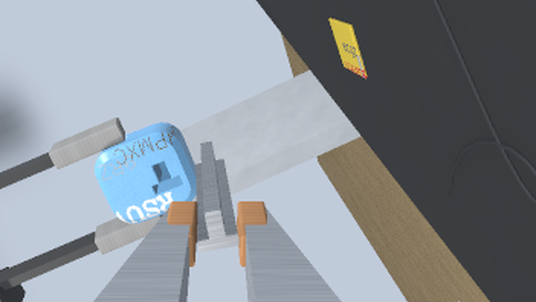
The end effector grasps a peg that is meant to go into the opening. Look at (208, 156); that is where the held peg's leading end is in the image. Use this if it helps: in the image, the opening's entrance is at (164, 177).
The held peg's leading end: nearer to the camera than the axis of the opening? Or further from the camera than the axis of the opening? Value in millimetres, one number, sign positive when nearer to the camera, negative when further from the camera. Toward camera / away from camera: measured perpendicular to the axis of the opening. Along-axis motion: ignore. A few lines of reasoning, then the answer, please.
Tip at (208, 156), opening at (164, 177)
Gap along the axis ≈ 2.5 mm
Pushed straight in, it lands at (208, 153)
Its miss has a component of 25.1 px nearer to the camera
Scale that way ≈ 2.87 px/mm
Offset = 25.1 / 2.87 = 8.7 mm
Answer: 8.7

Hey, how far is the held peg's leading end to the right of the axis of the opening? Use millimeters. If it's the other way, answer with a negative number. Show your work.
Tip at (208, 156), opening at (164, 177)
Gap along the axis ≈ 2.5 mm
Pushed straight in, it lands at (208, 153)
Its miss has a component of 43.4 px to the right
Scale that way ≈ 3.0 px/mm
Offset = 43.4 / 3.0 = 14.5 mm
Answer: 14.5

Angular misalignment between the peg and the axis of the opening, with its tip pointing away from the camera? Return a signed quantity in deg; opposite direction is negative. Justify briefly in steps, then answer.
Tip at (208, 156)
50 mm back along its center line: (214, 213)
If it were straight, that would be at (214, 213)
The difference has a component of 0.0 px further from the camera
At about 3.82 px/mm, that's 0.0 / 3.82 = 0.0 mm
Its rear end leans asin(0.0 / 50) = 0° that way
Answer: 0
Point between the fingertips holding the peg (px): (217, 214)
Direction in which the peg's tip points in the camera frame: [-0.04, -0.37, 0.93]
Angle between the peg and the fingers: 3°
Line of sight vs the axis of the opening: 18°
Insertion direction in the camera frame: [-0.04, -0.37, 0.93]
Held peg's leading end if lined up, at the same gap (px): (163, 179)
